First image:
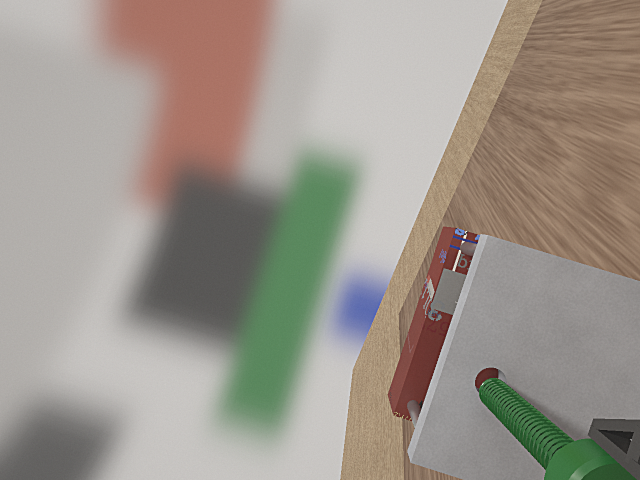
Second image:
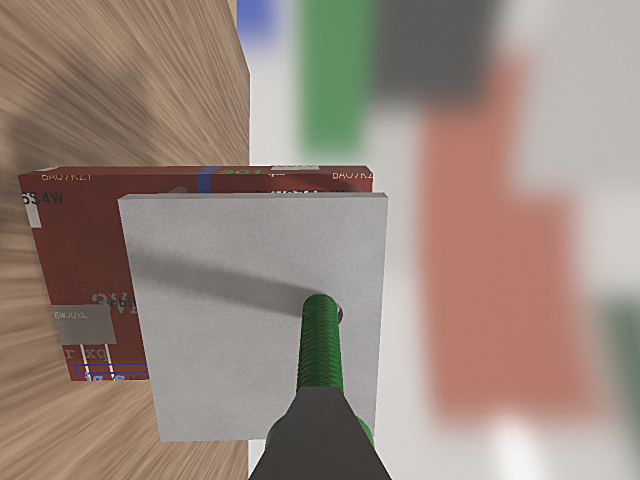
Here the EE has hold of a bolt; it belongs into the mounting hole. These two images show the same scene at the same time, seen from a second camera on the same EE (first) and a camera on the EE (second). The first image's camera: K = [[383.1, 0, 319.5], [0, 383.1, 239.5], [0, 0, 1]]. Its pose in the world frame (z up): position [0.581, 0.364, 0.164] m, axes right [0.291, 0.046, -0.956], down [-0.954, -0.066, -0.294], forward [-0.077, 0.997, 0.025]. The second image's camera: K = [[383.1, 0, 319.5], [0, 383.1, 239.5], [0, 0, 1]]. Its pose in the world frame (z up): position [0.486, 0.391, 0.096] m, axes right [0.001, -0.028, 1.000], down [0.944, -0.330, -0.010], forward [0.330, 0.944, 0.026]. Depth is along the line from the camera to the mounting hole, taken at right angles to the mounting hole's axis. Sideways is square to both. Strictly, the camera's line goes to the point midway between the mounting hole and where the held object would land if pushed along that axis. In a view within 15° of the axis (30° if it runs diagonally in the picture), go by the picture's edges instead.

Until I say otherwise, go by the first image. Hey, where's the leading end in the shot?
(493, 392)
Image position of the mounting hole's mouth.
(490, 382)
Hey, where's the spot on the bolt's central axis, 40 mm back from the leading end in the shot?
(573, 468)
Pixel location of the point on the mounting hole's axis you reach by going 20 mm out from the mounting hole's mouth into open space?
(519, 414)
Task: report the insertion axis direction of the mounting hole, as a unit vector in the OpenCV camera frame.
[0.05, -0.07, 1.00]
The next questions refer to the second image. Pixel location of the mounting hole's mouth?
(325, 315)
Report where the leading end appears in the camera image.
(319, 307)
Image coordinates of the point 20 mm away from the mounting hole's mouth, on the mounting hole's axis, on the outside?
(328, 358)
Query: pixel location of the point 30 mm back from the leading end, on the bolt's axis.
(319, 384)
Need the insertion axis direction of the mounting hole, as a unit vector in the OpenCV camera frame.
[-0.03, -0.33, 0.94]
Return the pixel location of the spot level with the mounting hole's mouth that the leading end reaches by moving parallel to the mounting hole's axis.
(319, 307)
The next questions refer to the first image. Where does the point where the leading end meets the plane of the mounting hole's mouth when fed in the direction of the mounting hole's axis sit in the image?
(492, 391)
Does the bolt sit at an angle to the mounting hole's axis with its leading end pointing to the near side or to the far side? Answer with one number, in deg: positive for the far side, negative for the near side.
0
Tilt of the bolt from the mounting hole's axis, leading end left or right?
left
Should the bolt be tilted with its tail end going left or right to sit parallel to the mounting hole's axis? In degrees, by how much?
left, 3°
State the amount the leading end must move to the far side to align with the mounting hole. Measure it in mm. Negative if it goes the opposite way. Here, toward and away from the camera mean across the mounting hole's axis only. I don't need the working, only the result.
-2.6
